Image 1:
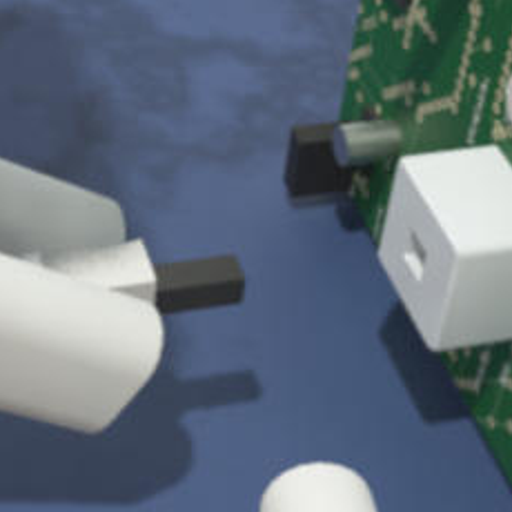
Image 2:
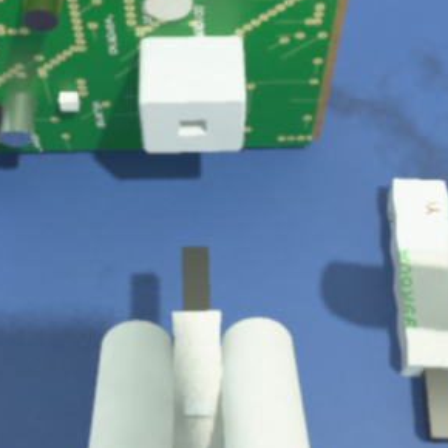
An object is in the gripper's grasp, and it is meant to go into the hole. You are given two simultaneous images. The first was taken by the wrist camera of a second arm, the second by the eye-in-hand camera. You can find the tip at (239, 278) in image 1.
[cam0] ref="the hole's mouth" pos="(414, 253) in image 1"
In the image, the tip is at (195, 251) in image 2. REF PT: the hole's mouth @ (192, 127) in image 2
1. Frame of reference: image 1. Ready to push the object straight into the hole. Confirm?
Yes. It's lined up and straight, so slide it straight in.
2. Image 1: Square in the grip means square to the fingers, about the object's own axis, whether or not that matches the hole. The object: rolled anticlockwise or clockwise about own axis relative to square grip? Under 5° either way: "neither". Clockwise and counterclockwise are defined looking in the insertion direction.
neither
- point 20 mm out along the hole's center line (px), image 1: (234, 279)
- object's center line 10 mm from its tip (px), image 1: (145, 291)
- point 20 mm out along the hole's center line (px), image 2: (195, 255)
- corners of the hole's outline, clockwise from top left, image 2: (179, 120), (206, 120), (206, 134), (179, 134)
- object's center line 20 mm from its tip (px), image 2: (198, 404)
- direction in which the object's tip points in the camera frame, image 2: [-0.02, -0.82, 0.57]
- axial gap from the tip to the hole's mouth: 0.0195 m
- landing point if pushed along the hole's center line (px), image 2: (192, 127)
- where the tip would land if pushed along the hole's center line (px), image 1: (414, 253)
